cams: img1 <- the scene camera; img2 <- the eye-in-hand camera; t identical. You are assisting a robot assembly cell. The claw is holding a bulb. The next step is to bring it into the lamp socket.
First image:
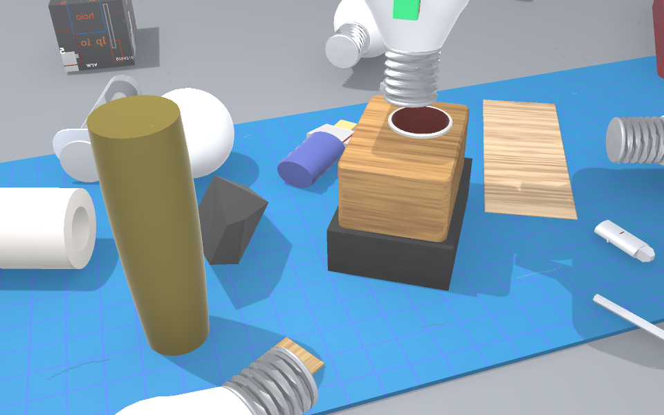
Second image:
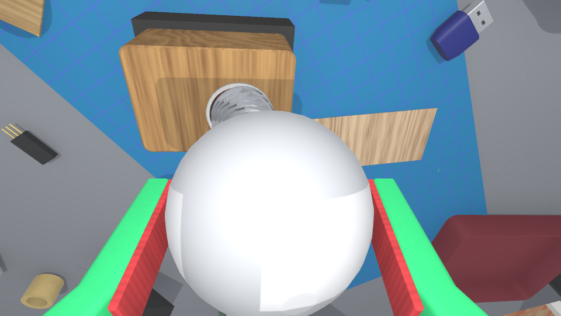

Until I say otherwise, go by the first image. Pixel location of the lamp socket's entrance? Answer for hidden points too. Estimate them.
(420, 119)

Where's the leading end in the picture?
(410, 99)

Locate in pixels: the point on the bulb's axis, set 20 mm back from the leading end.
(412, 57)

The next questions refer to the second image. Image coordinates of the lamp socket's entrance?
(240, 116)

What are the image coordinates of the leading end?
(242, 114)

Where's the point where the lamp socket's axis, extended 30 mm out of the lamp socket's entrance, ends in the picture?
(239, 152)

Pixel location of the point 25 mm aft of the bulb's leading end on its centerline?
(251, 145)

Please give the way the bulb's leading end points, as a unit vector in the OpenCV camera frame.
[-0.24, -0.56, 0.79]

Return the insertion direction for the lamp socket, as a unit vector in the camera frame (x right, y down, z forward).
[-0.11, -0.58, 0.81]

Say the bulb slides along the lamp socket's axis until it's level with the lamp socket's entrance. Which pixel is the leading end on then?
(242, 104)

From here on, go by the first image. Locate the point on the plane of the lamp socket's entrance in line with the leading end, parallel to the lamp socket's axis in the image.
(409, 117)

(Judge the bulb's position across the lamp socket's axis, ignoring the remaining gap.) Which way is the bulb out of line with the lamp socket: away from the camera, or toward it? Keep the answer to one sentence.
It is out of line away from the camera.

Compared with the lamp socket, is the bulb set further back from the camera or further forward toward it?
Further back

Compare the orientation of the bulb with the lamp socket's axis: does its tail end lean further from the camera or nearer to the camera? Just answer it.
Further
